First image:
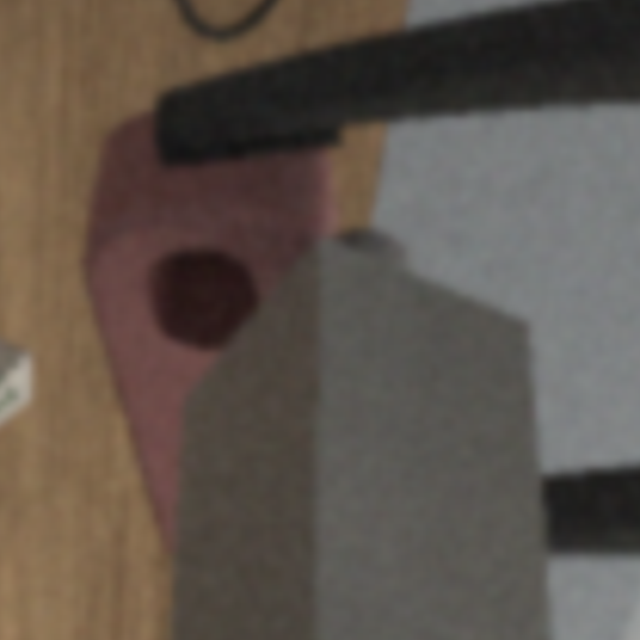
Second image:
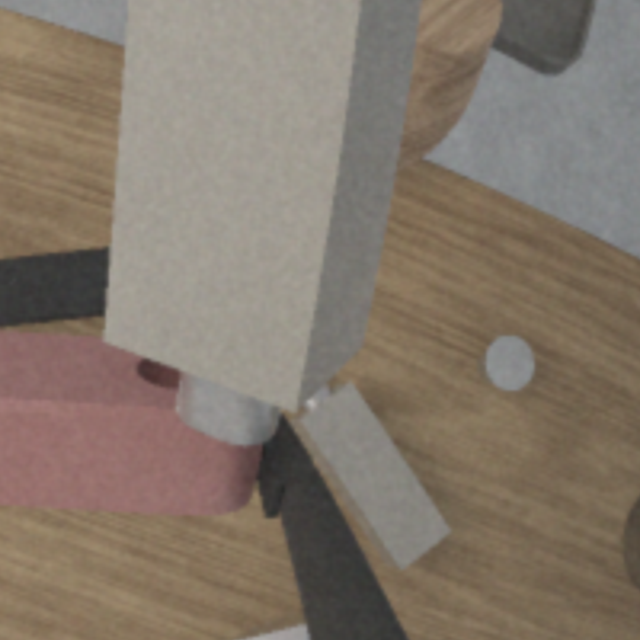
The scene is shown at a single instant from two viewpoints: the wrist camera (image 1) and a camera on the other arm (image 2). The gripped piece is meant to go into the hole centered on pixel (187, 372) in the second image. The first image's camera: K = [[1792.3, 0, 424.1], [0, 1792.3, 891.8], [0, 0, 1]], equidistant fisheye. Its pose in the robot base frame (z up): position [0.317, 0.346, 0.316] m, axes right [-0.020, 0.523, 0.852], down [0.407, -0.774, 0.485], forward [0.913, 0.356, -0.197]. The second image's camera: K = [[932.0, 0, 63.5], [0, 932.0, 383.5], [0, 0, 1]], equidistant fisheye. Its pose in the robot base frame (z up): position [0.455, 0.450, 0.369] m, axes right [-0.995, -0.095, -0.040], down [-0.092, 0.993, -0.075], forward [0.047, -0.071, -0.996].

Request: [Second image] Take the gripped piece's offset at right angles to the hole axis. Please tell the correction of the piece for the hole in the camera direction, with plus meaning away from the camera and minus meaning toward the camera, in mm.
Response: +14 mm
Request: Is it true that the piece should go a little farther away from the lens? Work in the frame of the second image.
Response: Yes
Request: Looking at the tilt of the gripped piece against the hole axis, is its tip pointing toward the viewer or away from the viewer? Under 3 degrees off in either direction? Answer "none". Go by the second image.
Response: none
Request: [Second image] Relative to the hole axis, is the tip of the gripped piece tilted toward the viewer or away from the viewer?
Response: away
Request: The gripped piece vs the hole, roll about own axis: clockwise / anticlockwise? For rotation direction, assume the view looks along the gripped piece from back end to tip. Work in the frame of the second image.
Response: clockwise
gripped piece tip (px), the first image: [351, 273]
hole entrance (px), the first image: [203, 300]
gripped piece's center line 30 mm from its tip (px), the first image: [352, 531]
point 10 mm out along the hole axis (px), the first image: [195, 378]
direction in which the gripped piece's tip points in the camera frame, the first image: [-0.02, -0.92, 0.40]
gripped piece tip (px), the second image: [225, 421]
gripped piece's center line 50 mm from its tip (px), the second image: [279, 21]
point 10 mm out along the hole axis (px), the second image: [195, 307]
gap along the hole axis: 1 mm
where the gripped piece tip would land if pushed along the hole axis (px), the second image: [225, 425]
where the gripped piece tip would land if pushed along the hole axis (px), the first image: [351, 268]
